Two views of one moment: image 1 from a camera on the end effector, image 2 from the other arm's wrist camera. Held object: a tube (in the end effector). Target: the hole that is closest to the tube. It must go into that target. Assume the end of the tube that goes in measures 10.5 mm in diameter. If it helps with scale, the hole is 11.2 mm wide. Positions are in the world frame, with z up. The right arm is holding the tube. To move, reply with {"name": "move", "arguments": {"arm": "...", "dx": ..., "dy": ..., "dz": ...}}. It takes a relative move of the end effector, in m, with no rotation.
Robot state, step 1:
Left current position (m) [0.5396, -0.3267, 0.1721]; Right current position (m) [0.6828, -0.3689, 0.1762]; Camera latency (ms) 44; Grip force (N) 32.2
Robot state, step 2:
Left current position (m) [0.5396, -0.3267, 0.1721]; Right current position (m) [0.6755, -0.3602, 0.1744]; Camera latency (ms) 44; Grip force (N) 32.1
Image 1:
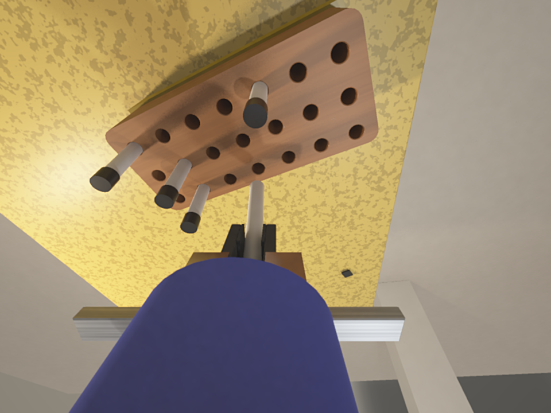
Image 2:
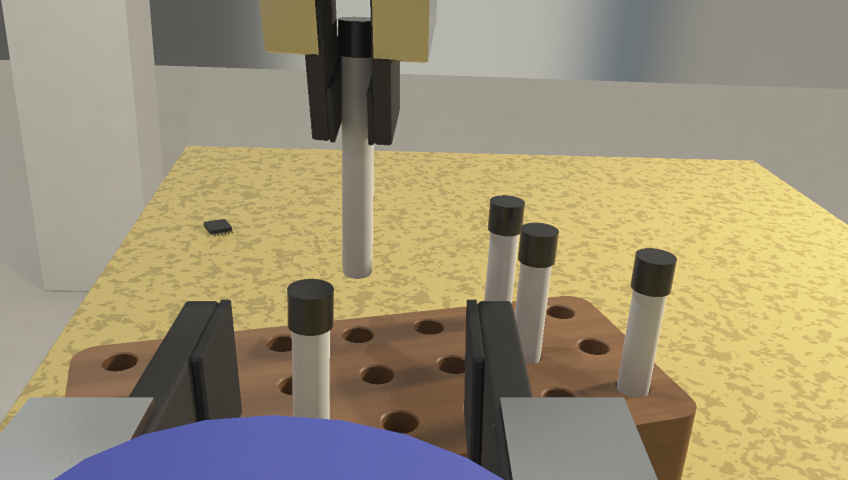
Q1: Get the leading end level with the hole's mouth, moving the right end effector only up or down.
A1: {"name": "move", "arguments": {"arm": "right", "dx": 0.0000, "dy": 0.0000, "dz": -0.0250}}

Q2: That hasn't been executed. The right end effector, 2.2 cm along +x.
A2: {"name": "move", "arguments": {"arm": "right", "dx": 0.0220, "dy": 0.0000, "dz": 0.0000}}
